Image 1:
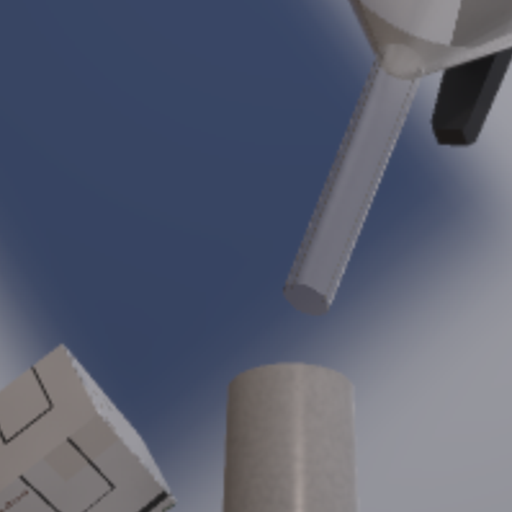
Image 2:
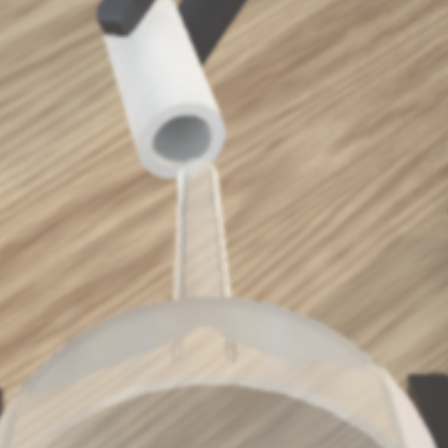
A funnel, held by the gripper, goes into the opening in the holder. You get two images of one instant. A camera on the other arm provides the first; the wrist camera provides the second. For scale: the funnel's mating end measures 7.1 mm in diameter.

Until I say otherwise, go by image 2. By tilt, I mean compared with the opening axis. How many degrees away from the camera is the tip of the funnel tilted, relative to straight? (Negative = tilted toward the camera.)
20°
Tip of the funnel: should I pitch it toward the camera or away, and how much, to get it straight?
Toward, 20°
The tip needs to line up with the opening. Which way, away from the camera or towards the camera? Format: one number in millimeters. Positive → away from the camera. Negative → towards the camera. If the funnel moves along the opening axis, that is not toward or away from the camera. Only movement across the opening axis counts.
1.8
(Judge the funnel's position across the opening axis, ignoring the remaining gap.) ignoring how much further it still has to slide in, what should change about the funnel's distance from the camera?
make it farther
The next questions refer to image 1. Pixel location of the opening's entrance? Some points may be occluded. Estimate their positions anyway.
(290, 390)
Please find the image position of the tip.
(305, 299)
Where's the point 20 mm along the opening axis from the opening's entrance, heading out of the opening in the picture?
(290, 221)
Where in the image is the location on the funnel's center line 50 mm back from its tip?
(420, 13)
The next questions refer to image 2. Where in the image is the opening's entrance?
(182, 141)
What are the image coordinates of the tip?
(198, 177)
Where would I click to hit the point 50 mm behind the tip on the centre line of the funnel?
(206, 420)
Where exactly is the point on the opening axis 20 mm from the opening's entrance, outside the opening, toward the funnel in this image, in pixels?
(217, 241)
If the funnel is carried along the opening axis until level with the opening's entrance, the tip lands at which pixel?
(181, 131)
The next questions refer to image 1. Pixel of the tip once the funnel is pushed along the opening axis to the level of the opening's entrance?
(306, 387)
